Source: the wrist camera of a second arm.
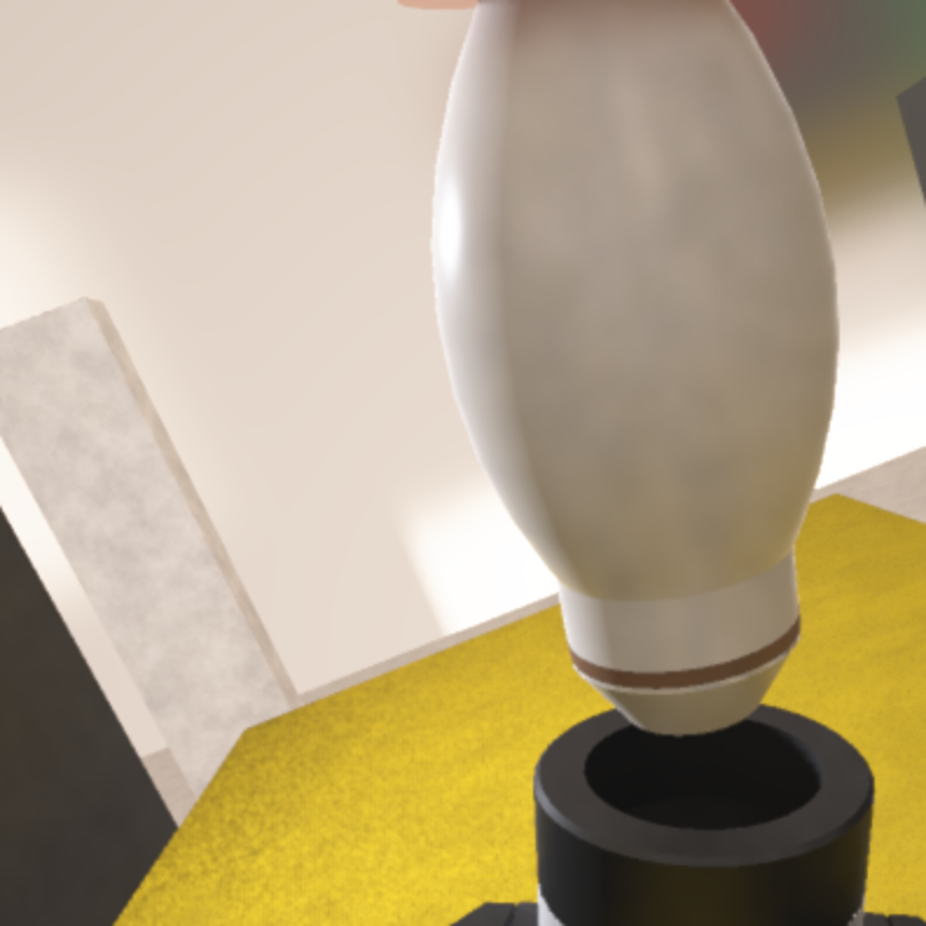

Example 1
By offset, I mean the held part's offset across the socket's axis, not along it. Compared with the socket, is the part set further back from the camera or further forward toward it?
Further forward
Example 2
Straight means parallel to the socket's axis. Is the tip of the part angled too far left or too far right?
Too far right
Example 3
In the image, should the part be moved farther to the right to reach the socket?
Yes
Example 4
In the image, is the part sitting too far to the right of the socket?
No
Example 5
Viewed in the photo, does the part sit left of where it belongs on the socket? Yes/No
Yes
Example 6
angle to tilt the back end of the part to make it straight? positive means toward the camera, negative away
-3°
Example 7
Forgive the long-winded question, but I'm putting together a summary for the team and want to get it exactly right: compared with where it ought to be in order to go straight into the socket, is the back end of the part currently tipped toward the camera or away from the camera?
Toward
